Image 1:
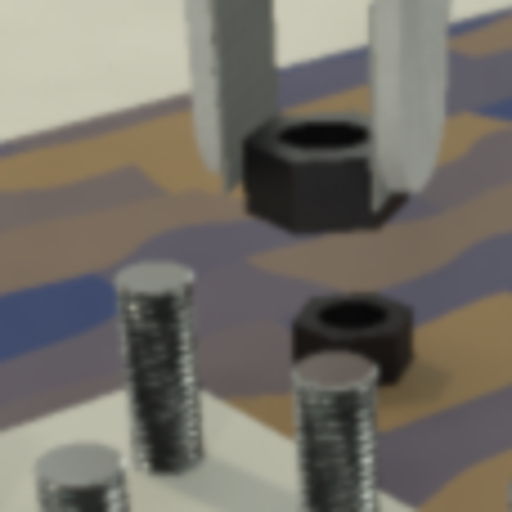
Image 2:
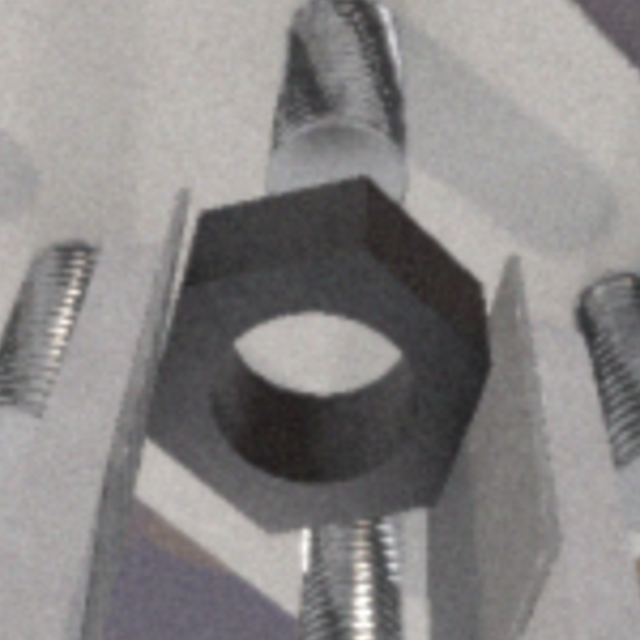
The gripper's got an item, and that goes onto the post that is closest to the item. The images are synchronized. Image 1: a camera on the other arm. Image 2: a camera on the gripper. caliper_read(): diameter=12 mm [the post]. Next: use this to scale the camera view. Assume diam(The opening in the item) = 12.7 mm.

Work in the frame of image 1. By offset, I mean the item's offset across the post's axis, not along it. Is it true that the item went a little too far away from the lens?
Yes
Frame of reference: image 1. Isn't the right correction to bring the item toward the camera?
Yes
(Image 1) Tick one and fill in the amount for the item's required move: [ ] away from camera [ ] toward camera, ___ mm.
Toward camera, 1.9 mm
